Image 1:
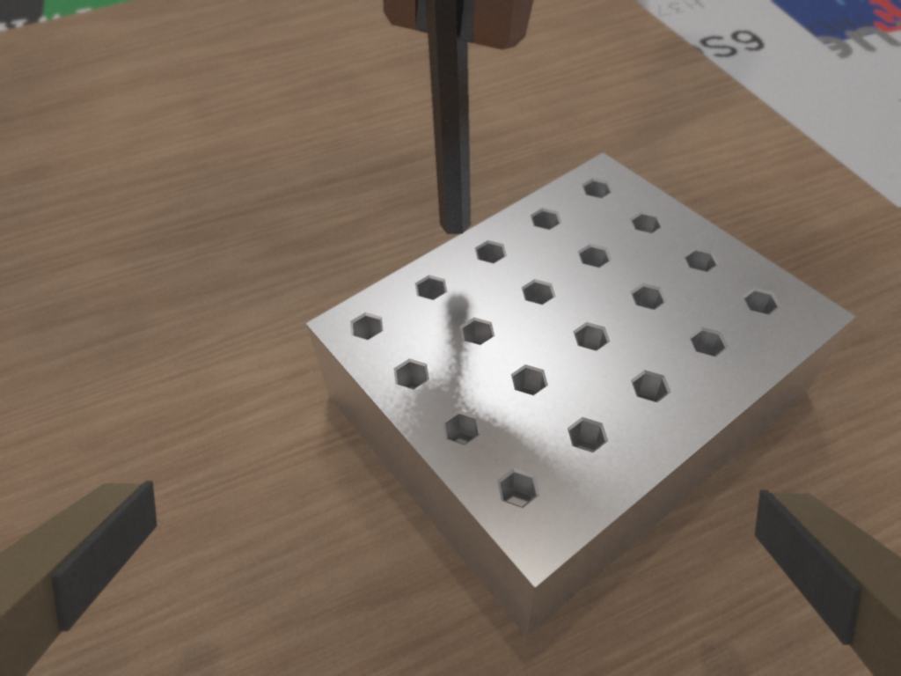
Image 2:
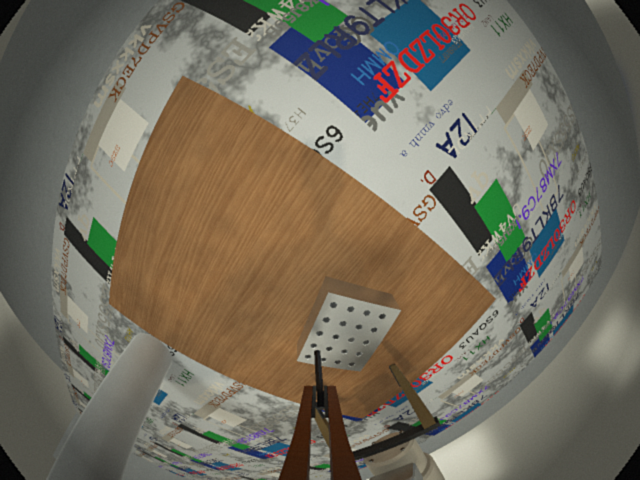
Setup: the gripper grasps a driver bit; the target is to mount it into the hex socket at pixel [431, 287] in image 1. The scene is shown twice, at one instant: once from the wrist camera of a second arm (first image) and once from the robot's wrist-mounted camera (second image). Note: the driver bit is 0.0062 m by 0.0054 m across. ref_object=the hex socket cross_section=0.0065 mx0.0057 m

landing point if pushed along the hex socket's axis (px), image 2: (316, 341)
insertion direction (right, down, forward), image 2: [-0.06, -0.34, 0.94]
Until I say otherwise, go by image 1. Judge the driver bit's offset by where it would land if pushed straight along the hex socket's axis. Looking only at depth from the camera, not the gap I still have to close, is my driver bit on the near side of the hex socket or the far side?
It's on the far side.
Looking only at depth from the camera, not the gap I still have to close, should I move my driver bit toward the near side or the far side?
Toward the near side.
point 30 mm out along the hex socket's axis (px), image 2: (315, 370)
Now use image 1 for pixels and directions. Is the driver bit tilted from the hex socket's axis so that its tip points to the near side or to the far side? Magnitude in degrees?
0 deg
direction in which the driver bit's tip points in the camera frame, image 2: [-0.06, -0.34, 0.94]
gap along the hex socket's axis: 13 mm
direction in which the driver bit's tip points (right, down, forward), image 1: [0.04, 0.62, 0.79]
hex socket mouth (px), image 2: (313, 346)
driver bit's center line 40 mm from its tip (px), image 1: (447, 33)
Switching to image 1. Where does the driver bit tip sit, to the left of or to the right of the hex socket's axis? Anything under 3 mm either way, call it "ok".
right
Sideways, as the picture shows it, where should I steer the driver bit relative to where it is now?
Further left
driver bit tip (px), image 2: (317, 351)
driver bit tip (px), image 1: (455, 226)
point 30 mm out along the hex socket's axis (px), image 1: (421, 173)
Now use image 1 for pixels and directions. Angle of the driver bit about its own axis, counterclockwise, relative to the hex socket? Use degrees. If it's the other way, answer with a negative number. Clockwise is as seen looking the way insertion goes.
20
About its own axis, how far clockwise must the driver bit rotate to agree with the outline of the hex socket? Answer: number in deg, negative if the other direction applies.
20
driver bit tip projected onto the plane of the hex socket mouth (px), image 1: (457, 272)
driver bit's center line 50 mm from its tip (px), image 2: (320, 400)
